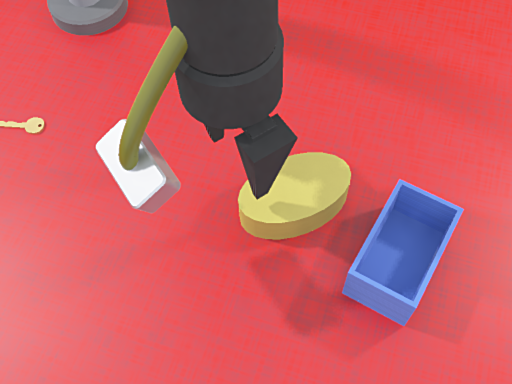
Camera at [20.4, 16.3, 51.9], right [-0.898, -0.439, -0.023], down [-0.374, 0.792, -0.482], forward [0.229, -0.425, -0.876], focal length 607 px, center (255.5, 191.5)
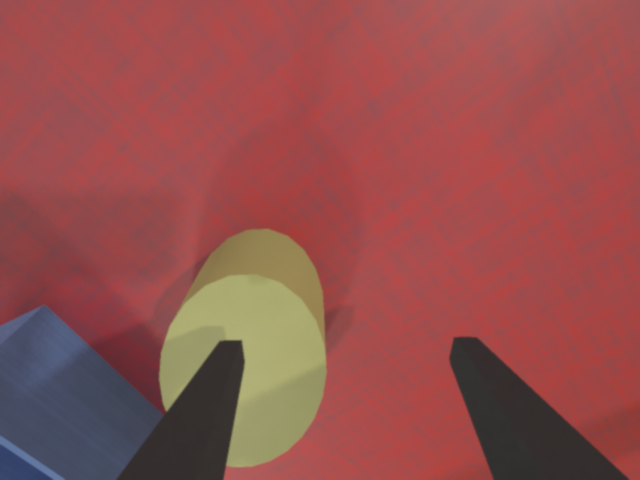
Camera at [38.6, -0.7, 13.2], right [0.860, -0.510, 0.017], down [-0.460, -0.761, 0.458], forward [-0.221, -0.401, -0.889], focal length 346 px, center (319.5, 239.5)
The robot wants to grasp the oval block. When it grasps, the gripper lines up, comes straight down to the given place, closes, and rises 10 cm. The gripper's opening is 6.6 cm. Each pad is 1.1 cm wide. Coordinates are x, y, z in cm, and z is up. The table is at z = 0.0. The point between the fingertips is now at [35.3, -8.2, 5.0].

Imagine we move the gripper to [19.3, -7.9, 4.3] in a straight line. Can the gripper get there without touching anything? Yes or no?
No
